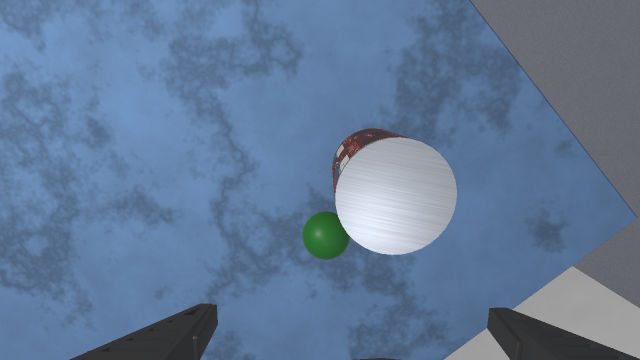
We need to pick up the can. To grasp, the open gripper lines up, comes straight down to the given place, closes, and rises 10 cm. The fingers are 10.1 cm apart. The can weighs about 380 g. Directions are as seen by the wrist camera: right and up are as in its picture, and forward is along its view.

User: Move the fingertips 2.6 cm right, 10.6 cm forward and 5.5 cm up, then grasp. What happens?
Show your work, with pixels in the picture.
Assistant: Open fingertips: (302, 173) and (446, 174)
Their height above the table: 7.9 cm
Way in: clear.
The fingers overlap it by 3.1 cm from their tips.
Width at the pads: 7.2 cm
Once gripped, the pads press on it about 5° from head-on.
Weight: about 380 g
Center of mass: (381, 179), 0.9 cm horizontally from the middle of where it's gripped
The pads can hold that.
Answer: It's held firmly, and lifts cleanly.

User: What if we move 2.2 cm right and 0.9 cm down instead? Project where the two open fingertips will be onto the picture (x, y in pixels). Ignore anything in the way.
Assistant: (277, 337) and (547, 341)

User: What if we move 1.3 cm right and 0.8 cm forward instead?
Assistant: (256, 306) and (510, 309)

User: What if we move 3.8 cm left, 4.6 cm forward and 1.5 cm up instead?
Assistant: (171, 249) and (366, 251)

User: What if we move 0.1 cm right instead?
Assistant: (221, 314) and (491, 317)
